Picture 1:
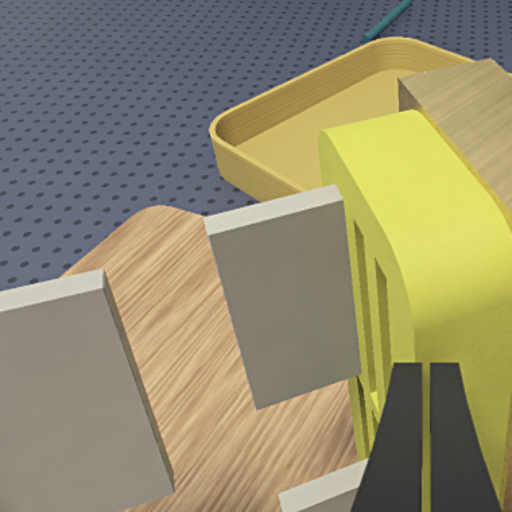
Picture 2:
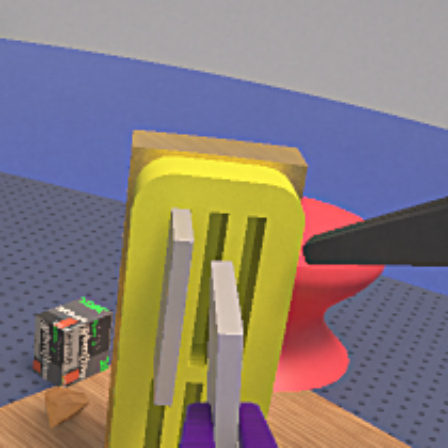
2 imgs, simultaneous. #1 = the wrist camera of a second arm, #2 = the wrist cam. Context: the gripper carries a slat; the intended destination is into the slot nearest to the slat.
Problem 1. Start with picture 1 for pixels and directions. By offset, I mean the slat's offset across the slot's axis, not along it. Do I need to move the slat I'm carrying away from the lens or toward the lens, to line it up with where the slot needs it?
I need to move it away from the lens.
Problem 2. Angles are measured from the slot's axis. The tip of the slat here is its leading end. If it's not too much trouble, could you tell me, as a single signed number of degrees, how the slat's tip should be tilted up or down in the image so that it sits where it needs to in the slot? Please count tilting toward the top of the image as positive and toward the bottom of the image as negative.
+2°
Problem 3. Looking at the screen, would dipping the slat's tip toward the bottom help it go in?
No
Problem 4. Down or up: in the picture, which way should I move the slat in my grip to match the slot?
down
